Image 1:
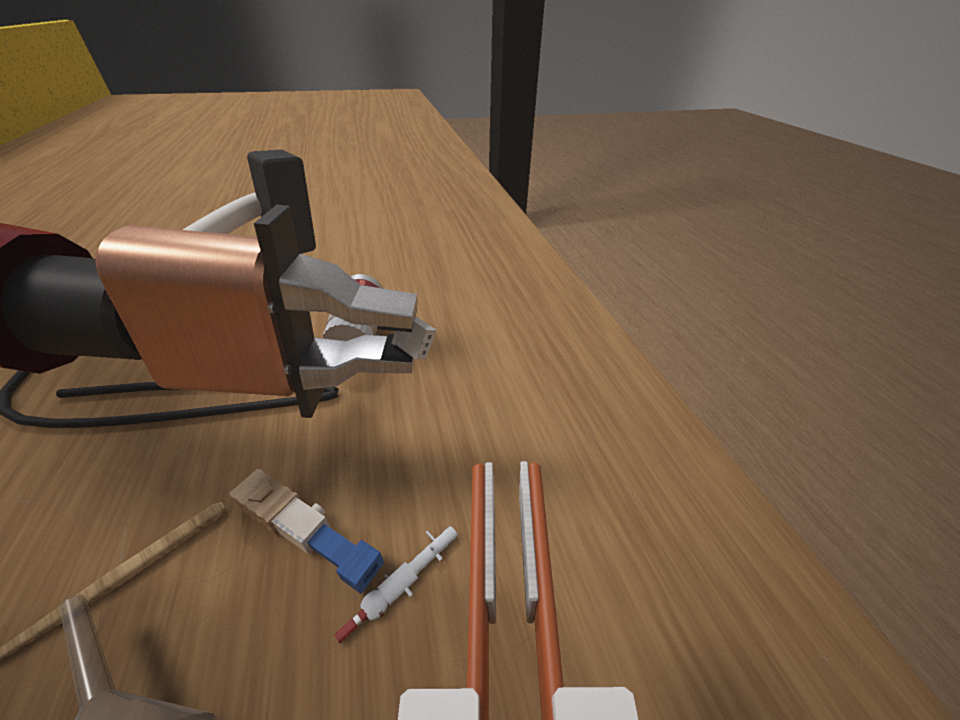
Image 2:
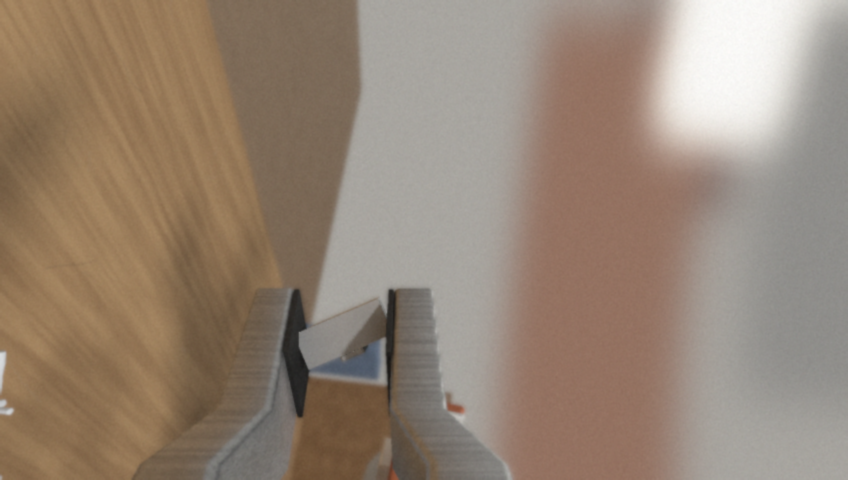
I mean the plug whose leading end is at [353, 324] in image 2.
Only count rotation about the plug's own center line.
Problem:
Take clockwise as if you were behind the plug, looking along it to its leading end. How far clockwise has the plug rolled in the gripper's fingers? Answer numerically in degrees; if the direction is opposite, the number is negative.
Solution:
-23
